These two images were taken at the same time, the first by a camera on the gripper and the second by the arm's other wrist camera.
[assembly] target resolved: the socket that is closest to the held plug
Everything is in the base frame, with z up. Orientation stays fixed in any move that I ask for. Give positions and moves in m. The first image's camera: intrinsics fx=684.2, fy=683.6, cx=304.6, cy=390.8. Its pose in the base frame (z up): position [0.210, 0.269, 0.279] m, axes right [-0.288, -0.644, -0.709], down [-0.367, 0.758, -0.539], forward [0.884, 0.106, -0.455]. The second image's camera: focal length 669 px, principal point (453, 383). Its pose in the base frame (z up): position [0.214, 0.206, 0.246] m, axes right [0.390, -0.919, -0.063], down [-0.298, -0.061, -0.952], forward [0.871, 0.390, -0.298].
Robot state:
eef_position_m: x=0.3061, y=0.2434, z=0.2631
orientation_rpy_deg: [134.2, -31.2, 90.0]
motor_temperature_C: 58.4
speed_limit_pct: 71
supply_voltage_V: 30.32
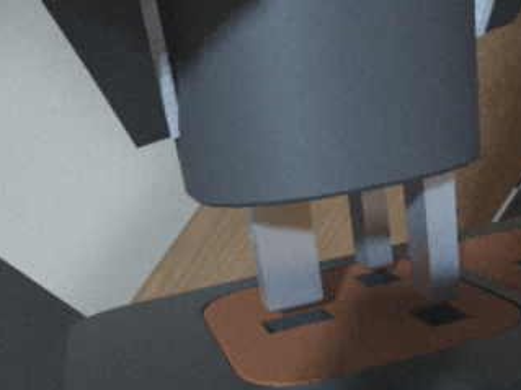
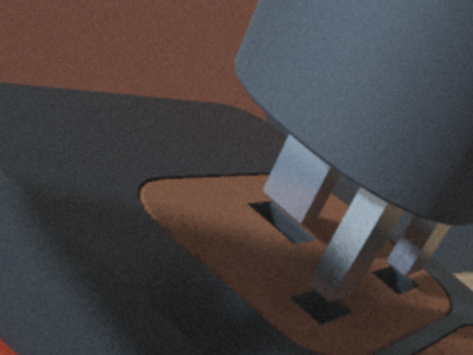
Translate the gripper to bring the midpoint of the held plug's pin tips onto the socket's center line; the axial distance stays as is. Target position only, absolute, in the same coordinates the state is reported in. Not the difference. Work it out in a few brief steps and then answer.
Now at x=0.3061, y=0.2434, z=0.2631
Move by x=-0.0001, y=-0.0001, z=-0.0001
x: 0.3061 - 0.0001 = 0.3060
y: 0.2434 - 0.0001 = 0.2433
z: 0.2631 - 0.0001 = 0.2630
So: x=0.3060, y=0.2433, z=0.2630
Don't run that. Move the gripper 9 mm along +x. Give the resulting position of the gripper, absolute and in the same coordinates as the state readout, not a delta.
x=0.3151, y=0.2434, z=0.2631
